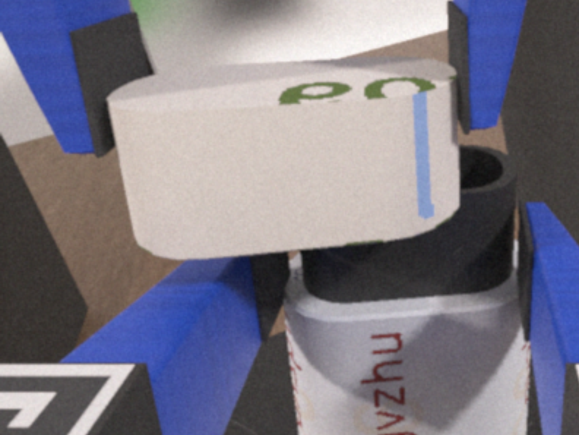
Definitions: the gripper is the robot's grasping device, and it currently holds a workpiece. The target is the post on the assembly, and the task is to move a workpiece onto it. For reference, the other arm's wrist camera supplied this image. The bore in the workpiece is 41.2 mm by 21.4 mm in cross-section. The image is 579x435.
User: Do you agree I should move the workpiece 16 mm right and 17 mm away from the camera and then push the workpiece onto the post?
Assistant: Not yet. Tilt the workpiece's rear end 3° towards the camera, pivoting on its leading end. Then make that move, and guide it straight on.
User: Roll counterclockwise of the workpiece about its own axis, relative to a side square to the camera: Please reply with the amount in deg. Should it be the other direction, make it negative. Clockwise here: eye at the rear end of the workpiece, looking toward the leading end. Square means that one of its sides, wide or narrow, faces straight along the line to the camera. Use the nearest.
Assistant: -8
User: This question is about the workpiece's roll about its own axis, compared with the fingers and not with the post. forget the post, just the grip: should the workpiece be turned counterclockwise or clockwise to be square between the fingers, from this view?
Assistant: clockwise
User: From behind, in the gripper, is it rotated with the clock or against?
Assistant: against
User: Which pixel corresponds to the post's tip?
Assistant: [406, 169]
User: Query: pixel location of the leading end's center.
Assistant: [306, 207]
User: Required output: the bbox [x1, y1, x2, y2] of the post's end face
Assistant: [292, 144, 516, 200]
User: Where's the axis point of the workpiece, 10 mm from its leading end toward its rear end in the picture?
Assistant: [299, 142]
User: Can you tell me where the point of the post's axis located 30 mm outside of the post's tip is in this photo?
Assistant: [400, 2]
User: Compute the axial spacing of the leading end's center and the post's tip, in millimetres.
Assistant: 4
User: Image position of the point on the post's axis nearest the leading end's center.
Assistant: [405, 151]
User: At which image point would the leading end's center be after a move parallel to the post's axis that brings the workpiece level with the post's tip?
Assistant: [308, 228]
